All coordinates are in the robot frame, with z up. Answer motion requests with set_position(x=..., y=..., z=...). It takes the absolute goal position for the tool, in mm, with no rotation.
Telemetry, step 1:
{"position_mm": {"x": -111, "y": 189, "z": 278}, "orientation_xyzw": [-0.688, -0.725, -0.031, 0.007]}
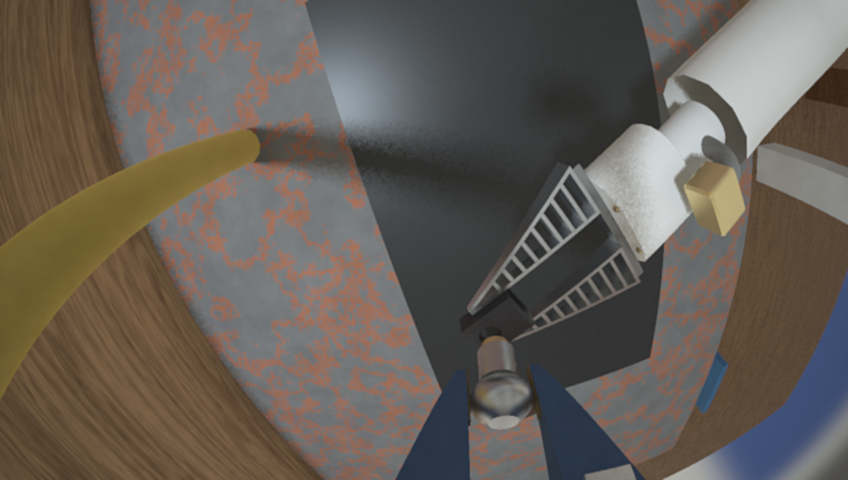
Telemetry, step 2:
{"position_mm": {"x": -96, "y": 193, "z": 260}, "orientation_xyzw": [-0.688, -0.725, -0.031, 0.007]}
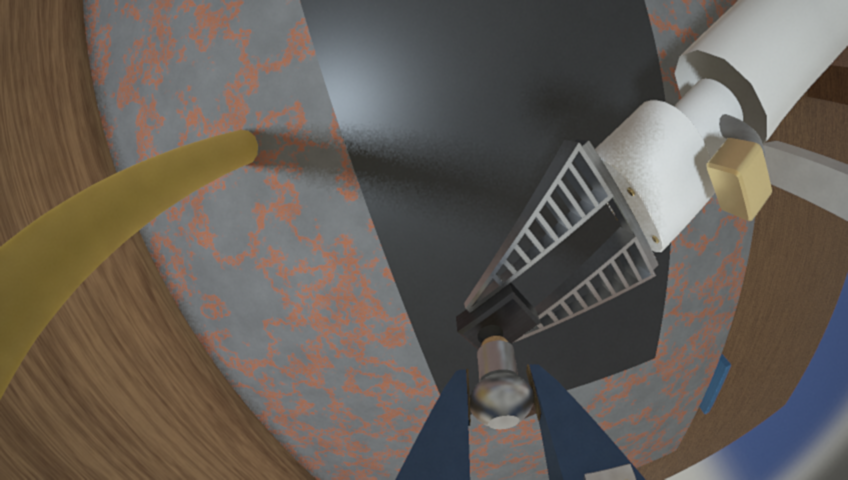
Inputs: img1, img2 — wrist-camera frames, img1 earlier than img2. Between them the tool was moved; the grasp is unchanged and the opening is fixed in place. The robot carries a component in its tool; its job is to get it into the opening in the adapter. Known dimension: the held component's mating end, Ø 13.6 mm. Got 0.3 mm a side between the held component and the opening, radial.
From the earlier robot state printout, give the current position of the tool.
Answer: {"x": -96, "y": 193, "z": 260}

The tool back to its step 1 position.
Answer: set_position(x=-111, y=189, z=278)

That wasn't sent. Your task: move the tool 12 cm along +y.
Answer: set_position(x=-96, y=313, z=260)
